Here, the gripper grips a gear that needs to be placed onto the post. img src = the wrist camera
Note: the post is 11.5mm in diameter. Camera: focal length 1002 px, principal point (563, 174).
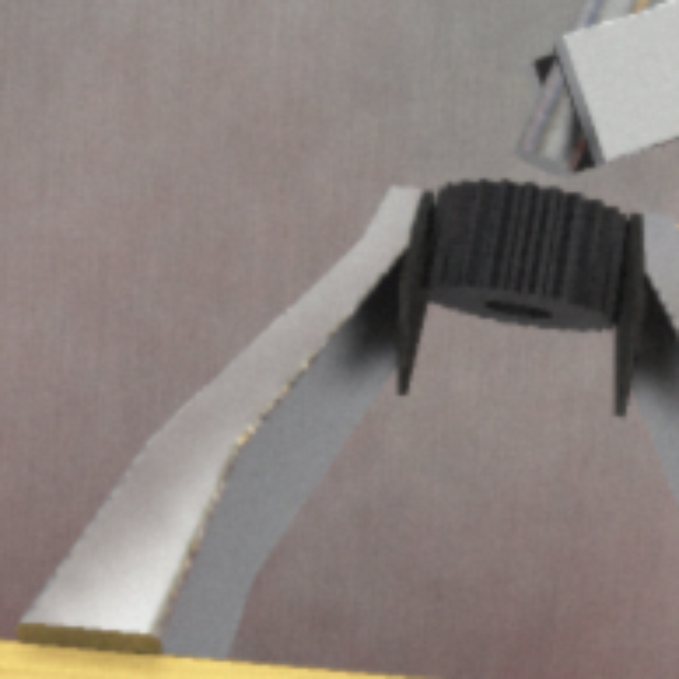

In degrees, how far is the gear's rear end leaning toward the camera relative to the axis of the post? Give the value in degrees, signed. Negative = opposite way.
6

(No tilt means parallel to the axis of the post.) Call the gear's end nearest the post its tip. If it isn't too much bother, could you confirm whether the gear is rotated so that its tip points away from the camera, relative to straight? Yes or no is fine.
Yes

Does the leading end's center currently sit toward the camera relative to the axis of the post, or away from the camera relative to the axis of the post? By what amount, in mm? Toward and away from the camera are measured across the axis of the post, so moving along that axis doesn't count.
Unclear from this view: probably between 12.0 mm toward and 1.0 mm away. I'd look again from closer, or from another side.

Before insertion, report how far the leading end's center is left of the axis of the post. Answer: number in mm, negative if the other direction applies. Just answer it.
-2.3

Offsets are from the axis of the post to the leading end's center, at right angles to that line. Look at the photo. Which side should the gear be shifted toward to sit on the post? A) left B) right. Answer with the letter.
A
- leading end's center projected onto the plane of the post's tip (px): (558, 159)
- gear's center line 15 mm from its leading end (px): (520, 297)

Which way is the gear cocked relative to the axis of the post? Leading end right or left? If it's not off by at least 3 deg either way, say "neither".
left

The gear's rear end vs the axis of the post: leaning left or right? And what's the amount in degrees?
right, 14 deg
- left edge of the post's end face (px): (513, 150)
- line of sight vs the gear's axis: 75 deg
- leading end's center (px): (535, 211)
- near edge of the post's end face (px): (545, 156)
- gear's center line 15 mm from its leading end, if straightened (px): (498, 291)
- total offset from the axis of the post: 8.0 mm
